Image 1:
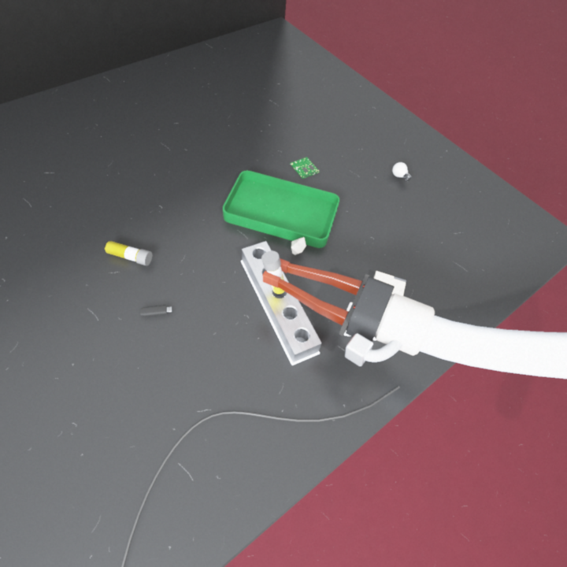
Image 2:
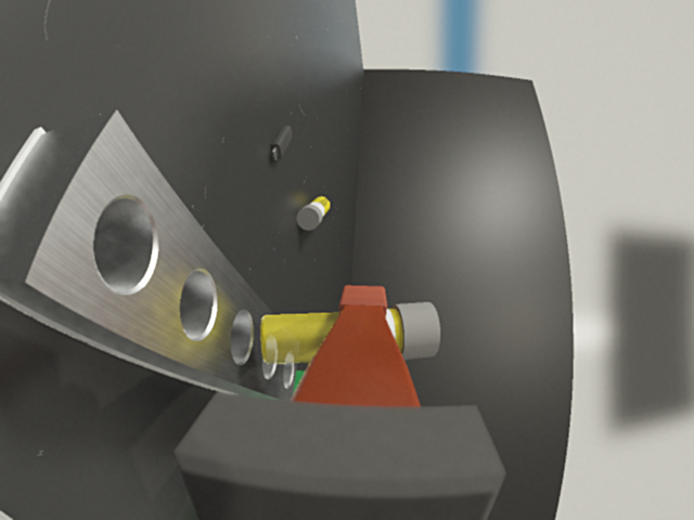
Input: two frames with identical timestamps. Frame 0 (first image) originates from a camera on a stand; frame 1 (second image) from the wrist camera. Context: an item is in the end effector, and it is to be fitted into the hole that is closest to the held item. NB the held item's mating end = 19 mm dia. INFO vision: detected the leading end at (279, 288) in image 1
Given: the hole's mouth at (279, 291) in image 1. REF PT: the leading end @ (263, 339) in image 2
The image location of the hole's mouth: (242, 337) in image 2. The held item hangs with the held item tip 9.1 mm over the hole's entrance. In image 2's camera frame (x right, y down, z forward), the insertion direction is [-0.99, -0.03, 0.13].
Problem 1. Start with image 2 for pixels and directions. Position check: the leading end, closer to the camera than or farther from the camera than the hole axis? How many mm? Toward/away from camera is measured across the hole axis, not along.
0 mm

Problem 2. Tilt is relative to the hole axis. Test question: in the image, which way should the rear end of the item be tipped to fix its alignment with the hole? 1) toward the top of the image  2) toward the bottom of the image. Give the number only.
2

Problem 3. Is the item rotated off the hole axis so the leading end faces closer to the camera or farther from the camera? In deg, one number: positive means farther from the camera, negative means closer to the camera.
-13

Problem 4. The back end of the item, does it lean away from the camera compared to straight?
Yes

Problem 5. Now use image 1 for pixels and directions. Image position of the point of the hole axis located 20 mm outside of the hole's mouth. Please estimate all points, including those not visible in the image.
(280, 284)

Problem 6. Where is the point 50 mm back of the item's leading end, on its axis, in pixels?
(272, 266)

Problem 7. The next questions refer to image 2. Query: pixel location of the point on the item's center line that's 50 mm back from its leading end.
(389, 332)

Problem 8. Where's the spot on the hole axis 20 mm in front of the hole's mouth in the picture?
(290, 342)

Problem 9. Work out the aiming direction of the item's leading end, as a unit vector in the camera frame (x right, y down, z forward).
[-0.99, 0.03, -0.13]

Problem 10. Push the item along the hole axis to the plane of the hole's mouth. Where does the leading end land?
(242, 337)

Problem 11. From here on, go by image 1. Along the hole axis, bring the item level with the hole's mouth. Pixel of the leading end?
(279, 291)

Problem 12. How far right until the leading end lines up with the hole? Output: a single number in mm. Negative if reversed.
0
